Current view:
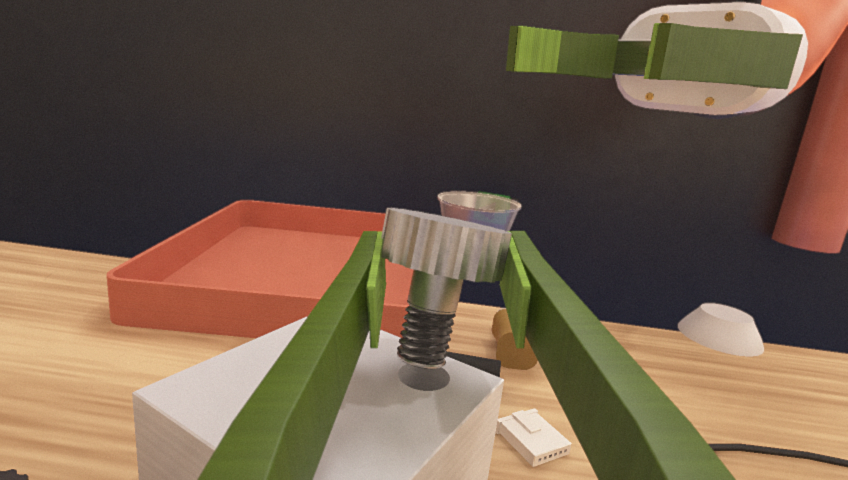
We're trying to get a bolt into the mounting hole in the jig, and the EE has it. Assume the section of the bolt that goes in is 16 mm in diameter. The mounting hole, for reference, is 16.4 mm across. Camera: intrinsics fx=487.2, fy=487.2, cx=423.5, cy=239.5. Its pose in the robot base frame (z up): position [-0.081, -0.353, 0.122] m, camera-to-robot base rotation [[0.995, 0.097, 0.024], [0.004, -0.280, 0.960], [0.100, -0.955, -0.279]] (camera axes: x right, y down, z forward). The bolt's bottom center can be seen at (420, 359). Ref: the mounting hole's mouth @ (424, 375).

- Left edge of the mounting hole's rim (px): (398, 372)
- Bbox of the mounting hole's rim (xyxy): [398, 361, 449, 390]
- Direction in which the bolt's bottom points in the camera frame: [-0.20, 0.98, 0.10]
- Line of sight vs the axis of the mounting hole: 58 degrees
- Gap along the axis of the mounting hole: 5.0 mm
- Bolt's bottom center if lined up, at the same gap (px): (425, 361)
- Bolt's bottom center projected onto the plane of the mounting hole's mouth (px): (419, 373)

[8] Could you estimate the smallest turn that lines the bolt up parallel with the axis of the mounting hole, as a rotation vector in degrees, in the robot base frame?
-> [10, -6, 0]

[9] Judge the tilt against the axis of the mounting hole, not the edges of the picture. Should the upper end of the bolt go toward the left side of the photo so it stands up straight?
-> Yes

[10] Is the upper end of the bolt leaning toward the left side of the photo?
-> No

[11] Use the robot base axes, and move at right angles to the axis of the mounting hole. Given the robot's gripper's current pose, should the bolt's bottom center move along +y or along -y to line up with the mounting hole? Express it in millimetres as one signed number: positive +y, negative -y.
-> -0.8

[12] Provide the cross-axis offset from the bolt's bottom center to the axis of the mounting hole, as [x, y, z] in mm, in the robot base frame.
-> [1.6, -0.8, 0.0]

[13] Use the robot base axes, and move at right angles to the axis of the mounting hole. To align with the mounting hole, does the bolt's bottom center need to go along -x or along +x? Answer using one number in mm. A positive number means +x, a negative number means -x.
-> +1.6

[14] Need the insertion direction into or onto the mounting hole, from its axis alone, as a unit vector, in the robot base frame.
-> [0.00, 0.00, -1.00]

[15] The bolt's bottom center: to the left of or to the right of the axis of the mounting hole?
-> Left

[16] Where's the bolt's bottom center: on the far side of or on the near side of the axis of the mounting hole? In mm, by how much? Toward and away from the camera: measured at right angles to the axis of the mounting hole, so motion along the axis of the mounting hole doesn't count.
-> 0.7 mm to the far side

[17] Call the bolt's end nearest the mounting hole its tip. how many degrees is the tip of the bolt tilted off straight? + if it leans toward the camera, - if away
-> +11°

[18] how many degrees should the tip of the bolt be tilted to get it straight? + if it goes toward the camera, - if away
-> -11°
